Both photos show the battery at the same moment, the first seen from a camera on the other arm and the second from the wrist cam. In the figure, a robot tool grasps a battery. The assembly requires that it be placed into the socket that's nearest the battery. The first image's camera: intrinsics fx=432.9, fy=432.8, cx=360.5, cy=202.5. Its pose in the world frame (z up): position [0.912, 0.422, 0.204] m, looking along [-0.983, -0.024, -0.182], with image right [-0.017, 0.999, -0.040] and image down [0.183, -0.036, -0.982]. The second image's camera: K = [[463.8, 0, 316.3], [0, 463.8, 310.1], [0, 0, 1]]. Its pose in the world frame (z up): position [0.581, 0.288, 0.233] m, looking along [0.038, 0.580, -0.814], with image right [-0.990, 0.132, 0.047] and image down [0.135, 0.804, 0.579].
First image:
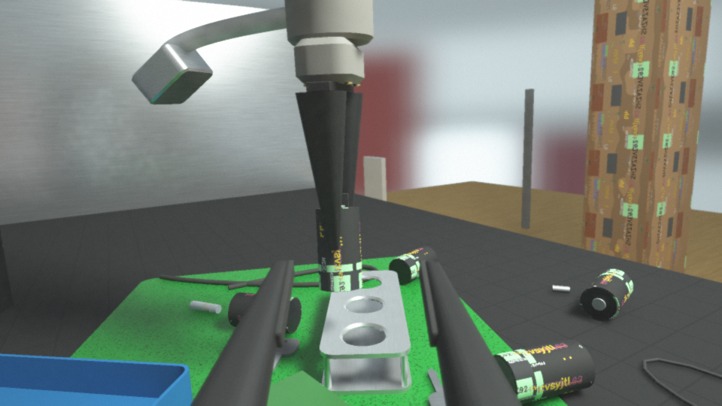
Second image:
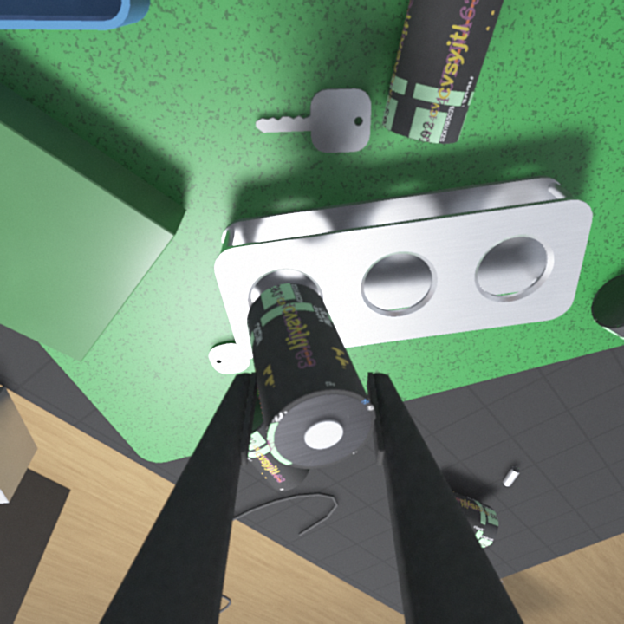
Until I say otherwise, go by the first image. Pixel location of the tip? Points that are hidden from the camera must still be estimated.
(341, 287)
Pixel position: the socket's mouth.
(363, 333)
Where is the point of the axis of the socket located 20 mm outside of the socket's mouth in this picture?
(362, 309)
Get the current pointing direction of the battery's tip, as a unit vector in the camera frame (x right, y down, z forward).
[0.05, 1.00, 0.00]
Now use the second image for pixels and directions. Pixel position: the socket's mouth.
(285, 301)
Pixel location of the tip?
(287, 318)
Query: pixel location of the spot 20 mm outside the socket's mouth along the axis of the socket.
(285, 326)
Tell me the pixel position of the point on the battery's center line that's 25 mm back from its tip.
(299, 356)
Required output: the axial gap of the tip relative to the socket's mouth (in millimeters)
36.4 mm
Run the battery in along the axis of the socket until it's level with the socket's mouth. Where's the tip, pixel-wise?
(287, 272)
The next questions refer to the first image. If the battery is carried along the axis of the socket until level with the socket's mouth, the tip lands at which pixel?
(343, 332)
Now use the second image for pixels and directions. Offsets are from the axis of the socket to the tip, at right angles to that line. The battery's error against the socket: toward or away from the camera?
Toward
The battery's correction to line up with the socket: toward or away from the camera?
Away
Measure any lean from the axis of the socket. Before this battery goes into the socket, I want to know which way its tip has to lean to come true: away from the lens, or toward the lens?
Toward the lens
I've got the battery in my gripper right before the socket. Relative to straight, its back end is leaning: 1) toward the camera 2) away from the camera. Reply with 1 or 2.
1
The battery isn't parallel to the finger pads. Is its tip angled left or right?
left
